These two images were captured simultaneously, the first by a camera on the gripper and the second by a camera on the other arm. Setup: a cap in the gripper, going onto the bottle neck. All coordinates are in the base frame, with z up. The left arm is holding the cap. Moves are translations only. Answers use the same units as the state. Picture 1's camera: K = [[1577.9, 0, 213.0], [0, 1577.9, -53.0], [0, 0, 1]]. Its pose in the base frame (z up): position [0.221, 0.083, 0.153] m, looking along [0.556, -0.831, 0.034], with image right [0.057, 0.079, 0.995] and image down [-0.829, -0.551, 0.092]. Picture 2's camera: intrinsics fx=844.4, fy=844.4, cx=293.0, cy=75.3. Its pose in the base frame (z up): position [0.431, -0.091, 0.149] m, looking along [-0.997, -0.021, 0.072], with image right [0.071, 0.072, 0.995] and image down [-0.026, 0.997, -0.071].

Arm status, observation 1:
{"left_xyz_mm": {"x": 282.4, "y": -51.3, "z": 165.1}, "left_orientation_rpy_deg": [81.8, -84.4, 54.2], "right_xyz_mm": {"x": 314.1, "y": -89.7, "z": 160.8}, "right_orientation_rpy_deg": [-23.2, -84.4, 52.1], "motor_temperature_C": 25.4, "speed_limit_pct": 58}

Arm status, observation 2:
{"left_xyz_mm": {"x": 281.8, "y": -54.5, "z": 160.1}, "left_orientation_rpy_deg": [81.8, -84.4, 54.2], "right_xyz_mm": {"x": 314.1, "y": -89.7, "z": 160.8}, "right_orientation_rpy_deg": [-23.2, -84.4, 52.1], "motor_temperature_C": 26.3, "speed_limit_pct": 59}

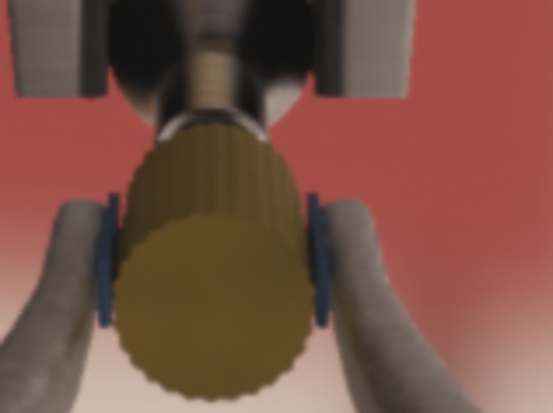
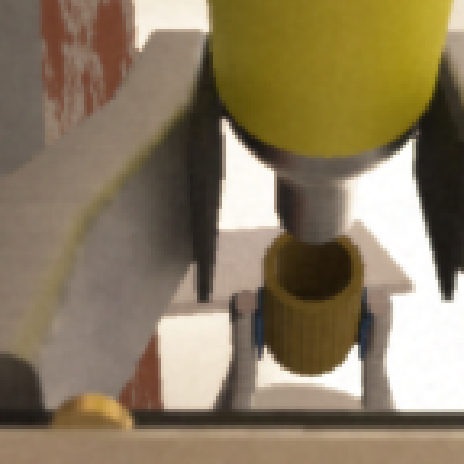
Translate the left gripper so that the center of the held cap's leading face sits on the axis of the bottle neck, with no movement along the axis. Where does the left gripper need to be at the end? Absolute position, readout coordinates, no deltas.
{"x": 280.1, "y": -56.8, "z": 160.2}
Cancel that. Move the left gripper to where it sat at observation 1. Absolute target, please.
{"x": 282.4, "y": -51.3, "z": 165.1}
